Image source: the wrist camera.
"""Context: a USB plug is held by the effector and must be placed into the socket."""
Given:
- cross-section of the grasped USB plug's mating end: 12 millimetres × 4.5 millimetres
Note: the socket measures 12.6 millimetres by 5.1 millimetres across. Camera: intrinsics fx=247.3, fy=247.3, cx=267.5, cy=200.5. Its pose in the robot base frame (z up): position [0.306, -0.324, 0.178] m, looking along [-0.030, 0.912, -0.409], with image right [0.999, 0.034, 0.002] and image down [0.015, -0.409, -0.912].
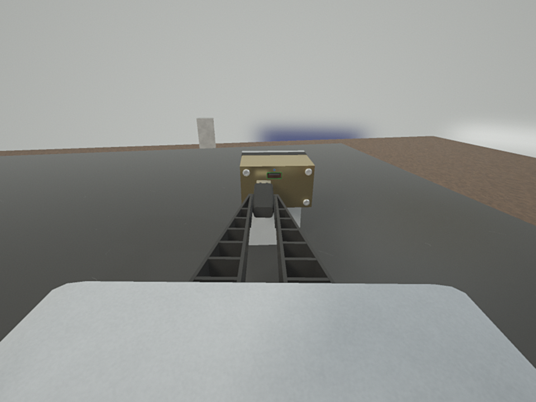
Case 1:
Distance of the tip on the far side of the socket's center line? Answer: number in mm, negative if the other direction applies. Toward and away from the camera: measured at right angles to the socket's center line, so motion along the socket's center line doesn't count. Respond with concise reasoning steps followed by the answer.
Tip at [263, 182], socket at [274, 175]
Gap along the axis ≈ 8.5 mm
Pushed straight in, it lands at [263, 179]
Its miss has a component of 2.1 px to the far side
Scale that way ≈ 1.06 px/mm
Offset = 2.1 / 1.06 = 2.0 mm
Final answer: 2.0
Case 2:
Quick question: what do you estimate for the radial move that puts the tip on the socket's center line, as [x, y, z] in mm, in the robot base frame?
[9.8, 0.8, 3.5]
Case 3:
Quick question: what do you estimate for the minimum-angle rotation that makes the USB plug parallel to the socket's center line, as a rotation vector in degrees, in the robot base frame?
[-2, 0, 2]
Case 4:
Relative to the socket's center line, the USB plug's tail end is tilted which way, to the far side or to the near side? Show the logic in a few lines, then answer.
If it were straight, the USB plug would be seen about 20° from end-on
It's seen about 22° from end-on
Its tail end leans 22 - 20 = 2° to the far side, so its tip points to the near side
Final answer: far side
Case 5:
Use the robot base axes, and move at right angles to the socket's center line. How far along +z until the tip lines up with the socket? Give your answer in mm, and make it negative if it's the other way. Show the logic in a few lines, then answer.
Move right ≈ 10.2 mm, along [0.98, 0.08, 0.15]
Move to the far side ≈ -2.0 mm, along [0.15, 0.01, -0.99]
z: 10.2 × 0.15 + -2.0 × -0.99 = 3.5 mm
Final answer: 3.5
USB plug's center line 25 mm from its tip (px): [263, 195]
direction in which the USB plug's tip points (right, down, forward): [-0.01, -0.45, 0.89]
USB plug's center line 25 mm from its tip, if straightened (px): [264, 193]
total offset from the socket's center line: 10.4 mm
